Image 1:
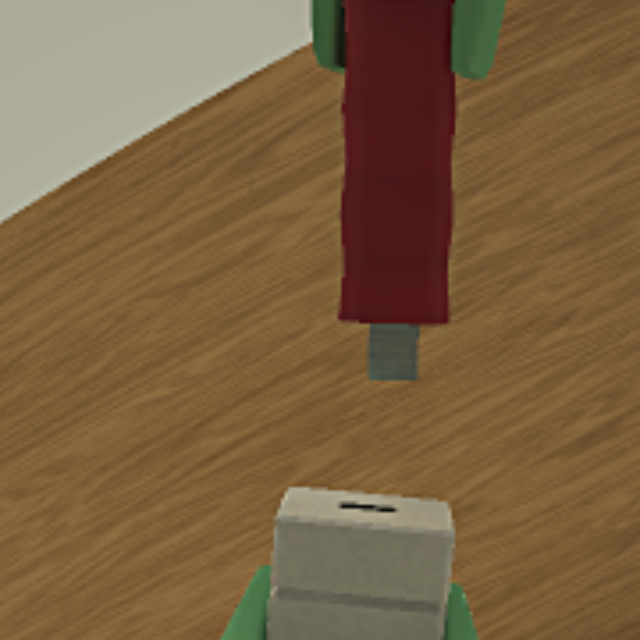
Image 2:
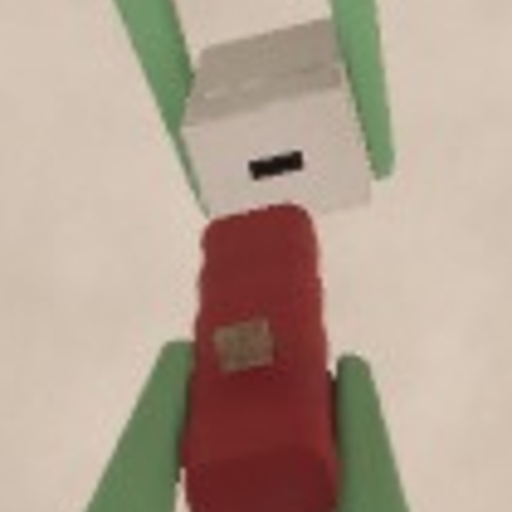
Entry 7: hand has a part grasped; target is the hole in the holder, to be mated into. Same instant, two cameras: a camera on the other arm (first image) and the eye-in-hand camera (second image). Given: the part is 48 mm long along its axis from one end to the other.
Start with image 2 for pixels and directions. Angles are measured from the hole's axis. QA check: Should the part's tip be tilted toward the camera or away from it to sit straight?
The tip should be tilted 4° toward the camera.
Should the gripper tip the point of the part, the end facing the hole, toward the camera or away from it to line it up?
Toward the camera
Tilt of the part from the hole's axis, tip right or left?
left
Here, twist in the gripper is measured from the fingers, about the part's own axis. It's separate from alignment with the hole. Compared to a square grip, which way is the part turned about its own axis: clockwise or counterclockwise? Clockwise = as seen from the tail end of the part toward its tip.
counterclockwise
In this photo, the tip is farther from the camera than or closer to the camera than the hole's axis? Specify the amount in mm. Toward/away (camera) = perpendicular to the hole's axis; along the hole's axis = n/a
farther, 1 mm
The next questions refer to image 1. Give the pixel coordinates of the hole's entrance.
(367, 507)
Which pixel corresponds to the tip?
(392, 379)
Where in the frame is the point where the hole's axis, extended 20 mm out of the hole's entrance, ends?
(387, 289)
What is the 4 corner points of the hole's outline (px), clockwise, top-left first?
(340, 502), (394, 508), (394, 512), (339, 506)
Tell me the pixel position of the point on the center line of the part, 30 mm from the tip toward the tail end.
(400, 45)
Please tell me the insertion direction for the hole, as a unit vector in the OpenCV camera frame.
[-0.08, 0.96, 0.28]
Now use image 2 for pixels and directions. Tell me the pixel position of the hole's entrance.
(276, 165)
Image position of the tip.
(260, 226)
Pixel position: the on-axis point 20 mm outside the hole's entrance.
(267, 256)
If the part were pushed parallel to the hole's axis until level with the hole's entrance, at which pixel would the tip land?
(266, 173)
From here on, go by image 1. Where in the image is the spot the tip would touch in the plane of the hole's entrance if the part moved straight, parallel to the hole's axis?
(380, 507)
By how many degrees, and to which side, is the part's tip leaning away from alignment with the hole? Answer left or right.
4 degrees, right
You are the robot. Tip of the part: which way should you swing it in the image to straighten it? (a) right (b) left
b
